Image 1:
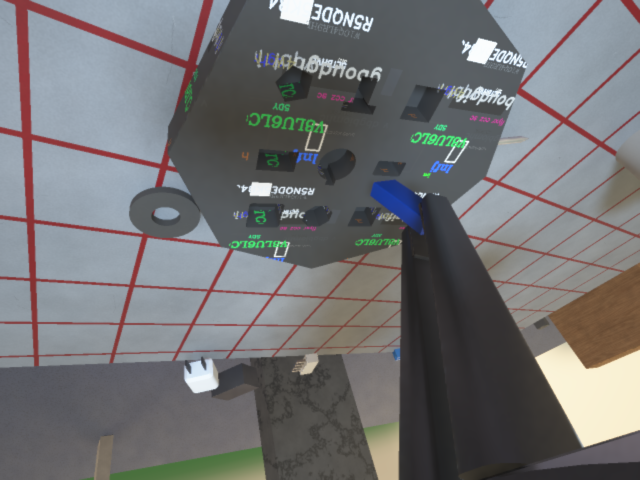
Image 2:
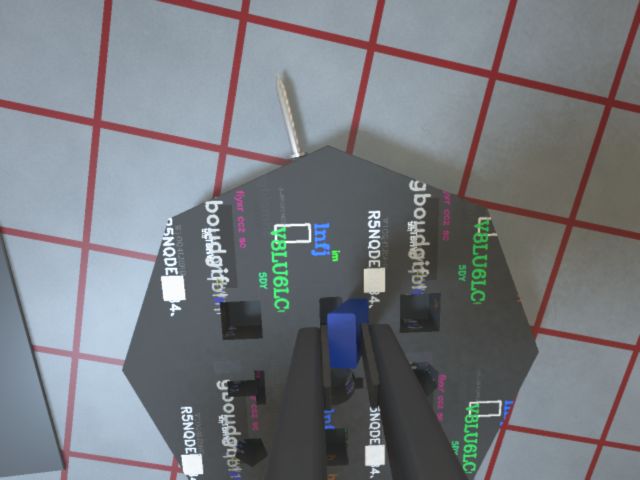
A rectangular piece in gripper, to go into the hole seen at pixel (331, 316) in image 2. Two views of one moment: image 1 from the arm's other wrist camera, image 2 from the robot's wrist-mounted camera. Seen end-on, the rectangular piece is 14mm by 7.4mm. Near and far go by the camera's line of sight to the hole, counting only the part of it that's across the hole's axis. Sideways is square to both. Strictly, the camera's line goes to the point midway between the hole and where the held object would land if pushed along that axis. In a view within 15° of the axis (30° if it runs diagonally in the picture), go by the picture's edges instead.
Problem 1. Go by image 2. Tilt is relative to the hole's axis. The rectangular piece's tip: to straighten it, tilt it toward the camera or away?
Toward, by 16°.

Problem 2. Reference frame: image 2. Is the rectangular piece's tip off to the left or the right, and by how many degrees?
The right, 11°

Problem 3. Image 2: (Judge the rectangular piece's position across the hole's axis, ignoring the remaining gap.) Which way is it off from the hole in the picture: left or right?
Right
